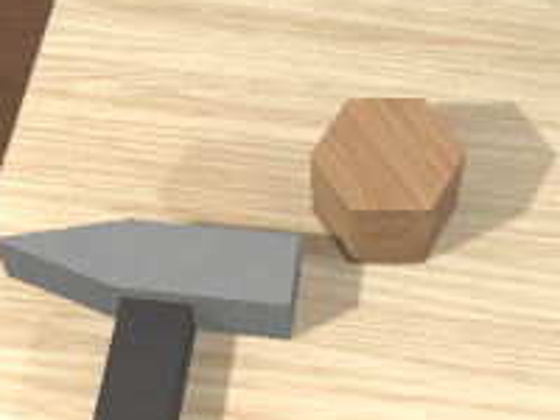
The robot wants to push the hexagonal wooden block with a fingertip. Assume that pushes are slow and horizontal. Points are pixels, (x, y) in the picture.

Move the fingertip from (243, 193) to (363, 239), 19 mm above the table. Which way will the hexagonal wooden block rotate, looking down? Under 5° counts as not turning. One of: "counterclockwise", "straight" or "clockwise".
counterclockwise
